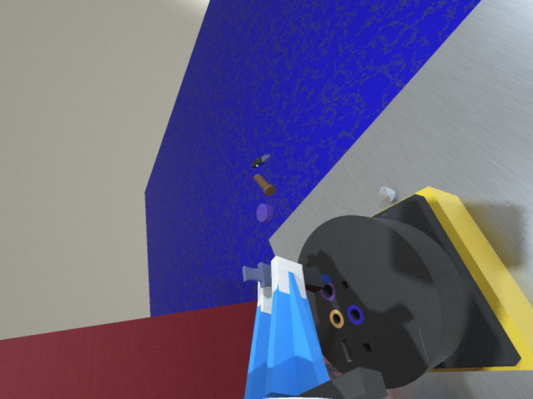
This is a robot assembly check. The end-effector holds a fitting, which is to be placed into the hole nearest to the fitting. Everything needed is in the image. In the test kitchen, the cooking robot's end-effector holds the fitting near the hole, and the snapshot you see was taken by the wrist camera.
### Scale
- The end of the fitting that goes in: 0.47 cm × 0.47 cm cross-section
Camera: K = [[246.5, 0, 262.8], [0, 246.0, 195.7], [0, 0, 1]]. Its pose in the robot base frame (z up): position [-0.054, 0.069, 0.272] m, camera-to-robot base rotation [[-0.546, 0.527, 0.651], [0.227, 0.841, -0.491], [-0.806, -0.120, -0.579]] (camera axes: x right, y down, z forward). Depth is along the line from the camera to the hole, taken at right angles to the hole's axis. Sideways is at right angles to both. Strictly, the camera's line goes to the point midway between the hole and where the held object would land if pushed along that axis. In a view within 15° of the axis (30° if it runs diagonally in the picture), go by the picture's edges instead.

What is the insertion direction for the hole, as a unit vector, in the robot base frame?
[0.00, 0.00, -1.00]

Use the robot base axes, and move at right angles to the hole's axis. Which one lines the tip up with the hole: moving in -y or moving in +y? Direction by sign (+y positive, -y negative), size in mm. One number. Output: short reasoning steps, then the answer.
Move down in the image ≈ 4.1 mm, along [0.19, 0.98, 0.00]
Move away from the camera ≈ 3.2 mm, along [0.98, -0.19, 0.00]
y: 4.1 × 0.98 + 3.2 × -0.19 = 3.4 mm
Answer: 3.4

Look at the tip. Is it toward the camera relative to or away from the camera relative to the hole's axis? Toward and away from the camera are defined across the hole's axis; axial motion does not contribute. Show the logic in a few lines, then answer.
Tip at (329, 280), hole at (344, 284)
Gap along the axis ≈ 18.7 mm
Pushed straight in, it lands at (347, 278)
Its miss has a component of 3.9 px toward the camera
Scale that way ≈ 1.21 px/mm
Offset = 3.9 / 1.21 = 3.2 mm
Answer: toward

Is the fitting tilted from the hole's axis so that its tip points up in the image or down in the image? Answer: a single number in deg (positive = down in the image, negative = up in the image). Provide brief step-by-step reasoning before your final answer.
Tip at (329, 280)
50 mm back along its center line: (265, 275)
If it were straight, that would be at (266, 287)
The difference has a component of 12.6 px up in the image
At about 2.0 px/mm, that's 12.6 / 2.0 = 6.3 mm
Its back end leans asin(6.3 / 50) = 7° that way, so its tip points down in the image
Answer: 7

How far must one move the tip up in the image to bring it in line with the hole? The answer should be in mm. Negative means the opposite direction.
-4.1
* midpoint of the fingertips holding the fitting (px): (279, 270)
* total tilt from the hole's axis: 7 degrees
